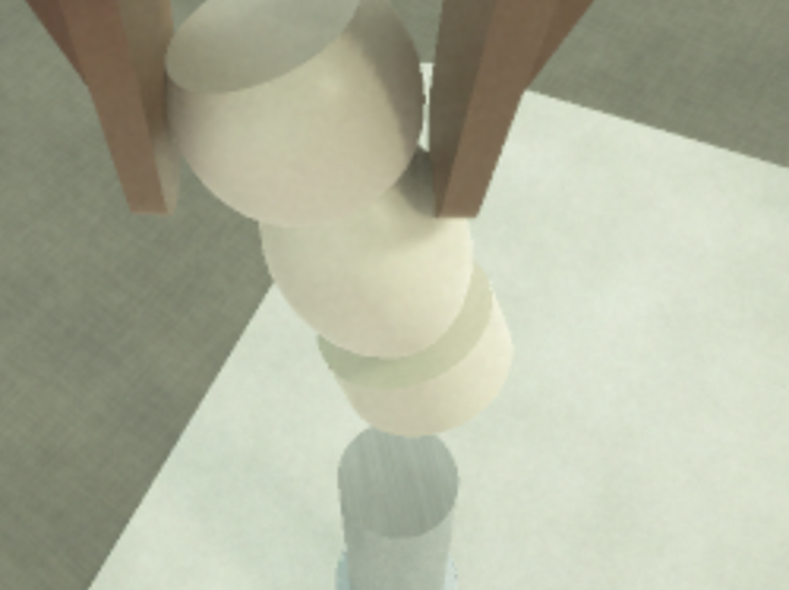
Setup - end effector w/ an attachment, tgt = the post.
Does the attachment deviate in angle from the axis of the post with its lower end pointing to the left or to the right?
Right
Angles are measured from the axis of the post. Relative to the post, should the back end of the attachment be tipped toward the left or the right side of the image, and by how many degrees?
Toward the right side, 18.2 degrees
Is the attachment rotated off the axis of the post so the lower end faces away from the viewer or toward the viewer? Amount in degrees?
8.8 degrees toward
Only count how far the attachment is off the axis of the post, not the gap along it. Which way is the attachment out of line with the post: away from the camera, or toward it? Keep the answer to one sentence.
It is out of line away from the camera.
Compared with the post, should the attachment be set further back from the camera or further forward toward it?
Further forward
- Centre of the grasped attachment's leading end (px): (426, 361)
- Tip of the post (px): (397, 477)
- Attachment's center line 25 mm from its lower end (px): (368, 244)
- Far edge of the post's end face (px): (400, 421)
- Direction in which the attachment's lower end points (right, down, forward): [0.38, 0.69, 0.62]
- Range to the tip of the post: 17.0 cm
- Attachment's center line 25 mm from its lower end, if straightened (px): (431, 265)
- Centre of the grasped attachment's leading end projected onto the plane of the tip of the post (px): (420, 450)
